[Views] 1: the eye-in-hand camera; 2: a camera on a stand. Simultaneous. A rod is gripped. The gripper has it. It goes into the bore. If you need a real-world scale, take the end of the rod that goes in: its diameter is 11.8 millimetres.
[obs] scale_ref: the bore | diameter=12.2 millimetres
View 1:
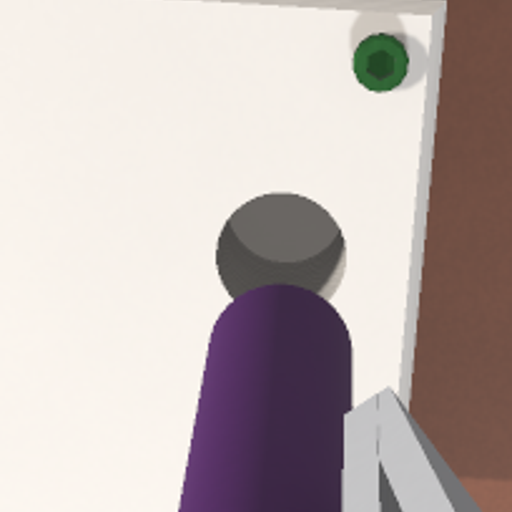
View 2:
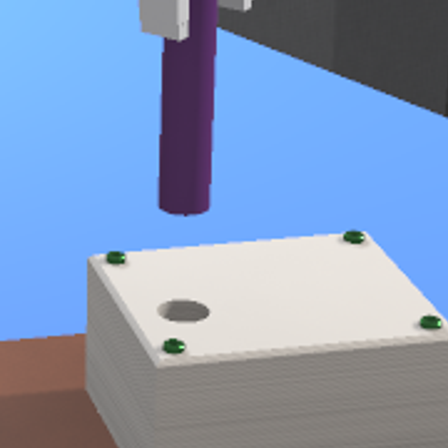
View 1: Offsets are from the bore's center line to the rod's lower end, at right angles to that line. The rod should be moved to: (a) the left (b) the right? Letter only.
a

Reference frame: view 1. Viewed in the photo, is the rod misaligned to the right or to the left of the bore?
Right
